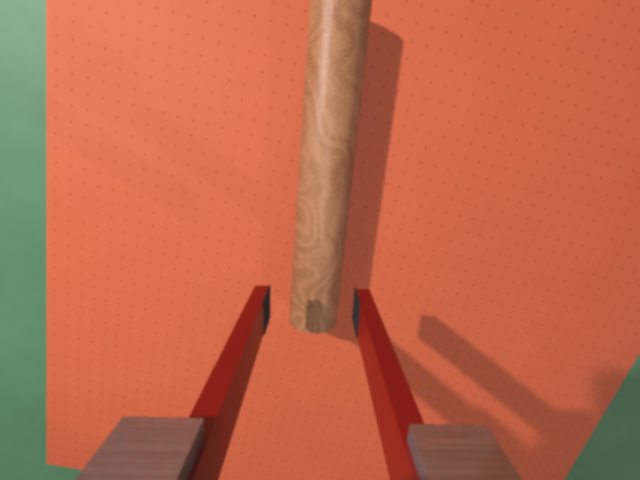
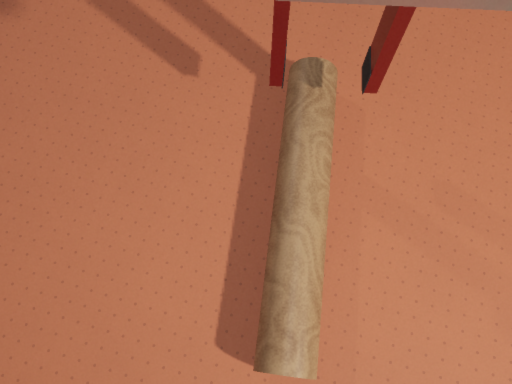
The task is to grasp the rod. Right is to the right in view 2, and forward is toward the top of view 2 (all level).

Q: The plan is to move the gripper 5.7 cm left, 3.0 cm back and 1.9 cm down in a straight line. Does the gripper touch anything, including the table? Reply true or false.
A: false
